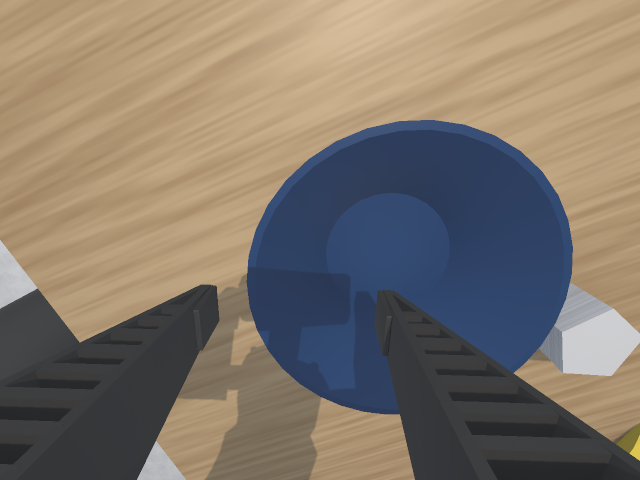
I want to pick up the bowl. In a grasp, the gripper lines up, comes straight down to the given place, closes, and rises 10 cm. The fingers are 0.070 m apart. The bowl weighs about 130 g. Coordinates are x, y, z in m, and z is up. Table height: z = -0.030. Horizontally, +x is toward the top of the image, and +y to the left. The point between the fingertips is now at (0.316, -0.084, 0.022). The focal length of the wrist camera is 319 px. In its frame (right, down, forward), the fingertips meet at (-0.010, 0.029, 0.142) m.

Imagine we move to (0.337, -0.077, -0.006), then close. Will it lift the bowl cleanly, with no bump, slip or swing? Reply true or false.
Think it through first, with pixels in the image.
Open fingertips: (216, 240) and (354, 244)
Their height above the table: 0.024 m
Way in: clear.
The fingers overlap it by 0.025 m from their tips.
Width at the pads: 0.023 m
Once gripped, the pads press on it about 20° from head-on.
Weight: about 130 g
Center of mass: (393, 265), 0.061 m horizontally from the middle of where it's gripped
That's more twist than the pads can resist.
Answer: false

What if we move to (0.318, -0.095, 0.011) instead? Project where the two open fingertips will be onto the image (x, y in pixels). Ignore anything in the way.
(248, 288) and (395, 292)

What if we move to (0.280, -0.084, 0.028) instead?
(222, 379) and (373, 384)
